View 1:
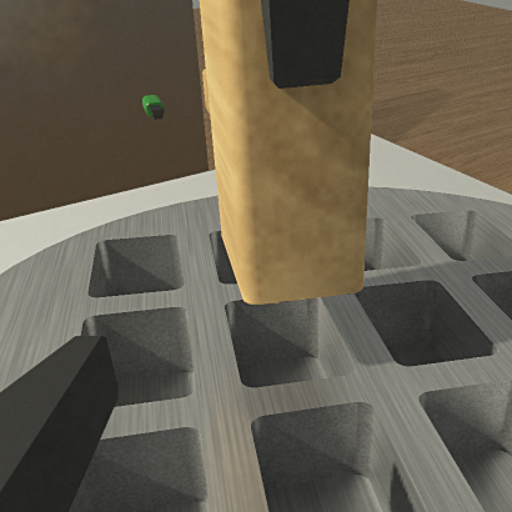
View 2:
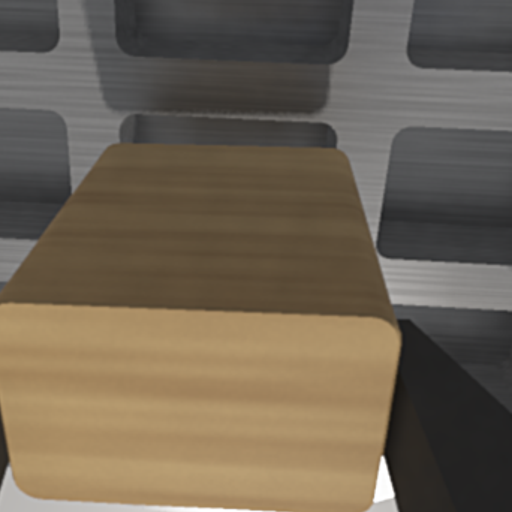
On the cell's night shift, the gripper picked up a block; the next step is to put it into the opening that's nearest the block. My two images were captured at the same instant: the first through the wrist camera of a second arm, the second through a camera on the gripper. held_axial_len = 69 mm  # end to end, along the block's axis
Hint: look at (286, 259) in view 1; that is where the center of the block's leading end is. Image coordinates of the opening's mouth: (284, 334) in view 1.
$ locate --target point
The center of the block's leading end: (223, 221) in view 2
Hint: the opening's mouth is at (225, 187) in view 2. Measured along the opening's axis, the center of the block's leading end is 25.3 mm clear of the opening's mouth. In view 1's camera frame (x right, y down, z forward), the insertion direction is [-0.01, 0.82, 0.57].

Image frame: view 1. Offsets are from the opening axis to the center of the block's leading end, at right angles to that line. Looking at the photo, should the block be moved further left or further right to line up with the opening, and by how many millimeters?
Further left, 1.4 mm

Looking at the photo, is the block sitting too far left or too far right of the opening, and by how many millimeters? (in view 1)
Too far right, 1.4 mm

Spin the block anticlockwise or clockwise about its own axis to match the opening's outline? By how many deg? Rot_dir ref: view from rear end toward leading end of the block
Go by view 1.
1° clockwise

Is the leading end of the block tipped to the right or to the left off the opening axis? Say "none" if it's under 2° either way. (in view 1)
none

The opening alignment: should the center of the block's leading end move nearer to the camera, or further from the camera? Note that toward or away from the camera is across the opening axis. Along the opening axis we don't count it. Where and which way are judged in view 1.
further

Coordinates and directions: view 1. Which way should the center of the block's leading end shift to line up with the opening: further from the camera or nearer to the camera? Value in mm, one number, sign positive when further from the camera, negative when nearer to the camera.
0.8
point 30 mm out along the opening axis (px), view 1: (281, 243)
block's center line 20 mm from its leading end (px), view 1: (284, 189)
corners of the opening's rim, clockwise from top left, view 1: (223, 301), (317, 291), (357, 373), (242, 389)
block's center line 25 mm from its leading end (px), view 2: (214, 272)
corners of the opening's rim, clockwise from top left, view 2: (118, 113), (339, 123), (323, 255), (123, 244)
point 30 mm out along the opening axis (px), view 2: (217, 235)
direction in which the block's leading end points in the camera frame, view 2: [0.08, -0.52, 0.85]
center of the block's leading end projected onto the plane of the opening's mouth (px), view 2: (229, 182)
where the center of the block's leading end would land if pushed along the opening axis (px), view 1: (289, 335)

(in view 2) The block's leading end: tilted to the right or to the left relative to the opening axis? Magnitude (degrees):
0°

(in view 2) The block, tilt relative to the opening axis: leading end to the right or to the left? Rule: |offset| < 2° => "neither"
neither
